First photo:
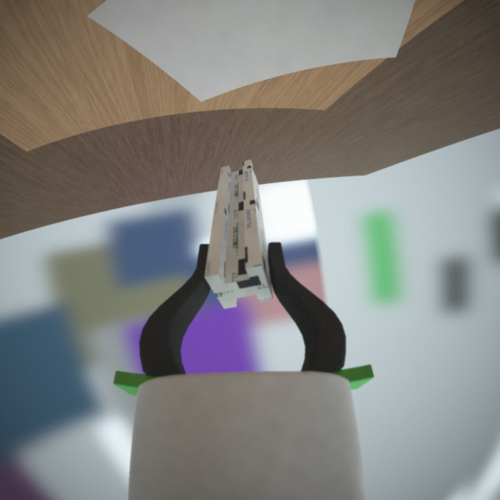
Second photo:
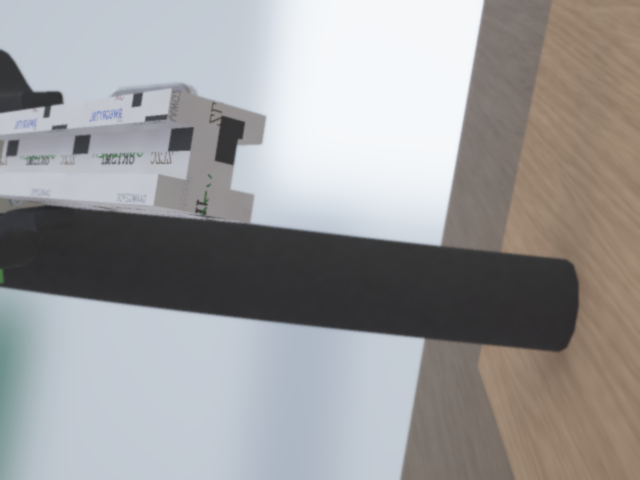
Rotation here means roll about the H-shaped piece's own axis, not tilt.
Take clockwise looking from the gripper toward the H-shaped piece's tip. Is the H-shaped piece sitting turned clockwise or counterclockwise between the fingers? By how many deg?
16° counterclockwise
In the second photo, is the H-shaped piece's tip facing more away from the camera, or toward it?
Toward
